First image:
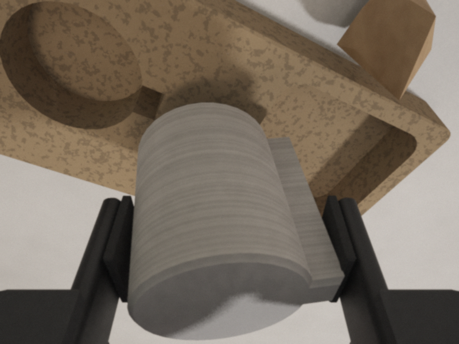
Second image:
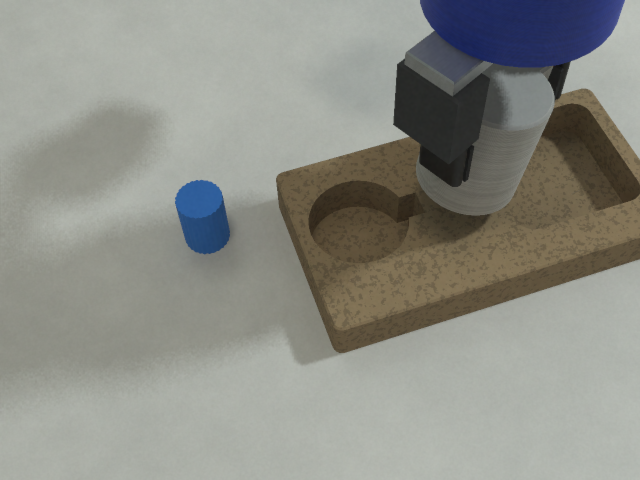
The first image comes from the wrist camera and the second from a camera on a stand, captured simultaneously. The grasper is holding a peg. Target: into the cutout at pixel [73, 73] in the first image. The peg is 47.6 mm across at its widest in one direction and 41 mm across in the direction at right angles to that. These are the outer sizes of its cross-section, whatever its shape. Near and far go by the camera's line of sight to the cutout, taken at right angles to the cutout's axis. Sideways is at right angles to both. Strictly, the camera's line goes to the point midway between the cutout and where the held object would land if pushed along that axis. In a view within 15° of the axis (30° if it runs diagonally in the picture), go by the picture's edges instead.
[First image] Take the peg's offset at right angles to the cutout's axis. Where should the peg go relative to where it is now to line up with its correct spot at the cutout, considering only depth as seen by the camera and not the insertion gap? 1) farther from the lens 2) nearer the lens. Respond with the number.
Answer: 2
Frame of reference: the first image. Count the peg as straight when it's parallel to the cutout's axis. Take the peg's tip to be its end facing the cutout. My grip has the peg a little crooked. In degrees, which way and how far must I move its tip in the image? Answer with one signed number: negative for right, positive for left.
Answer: -9°
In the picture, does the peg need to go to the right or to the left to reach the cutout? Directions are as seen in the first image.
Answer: It needs to go to the left.
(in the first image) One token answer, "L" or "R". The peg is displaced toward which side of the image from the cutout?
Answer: R
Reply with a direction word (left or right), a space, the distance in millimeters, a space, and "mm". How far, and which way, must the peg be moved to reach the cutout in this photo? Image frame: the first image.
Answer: left 44.8 mm
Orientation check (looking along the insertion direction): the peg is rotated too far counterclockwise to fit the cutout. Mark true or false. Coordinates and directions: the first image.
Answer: True
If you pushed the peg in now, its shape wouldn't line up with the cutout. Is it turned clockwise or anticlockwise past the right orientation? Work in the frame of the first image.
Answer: It's turned anticlockwise past it.
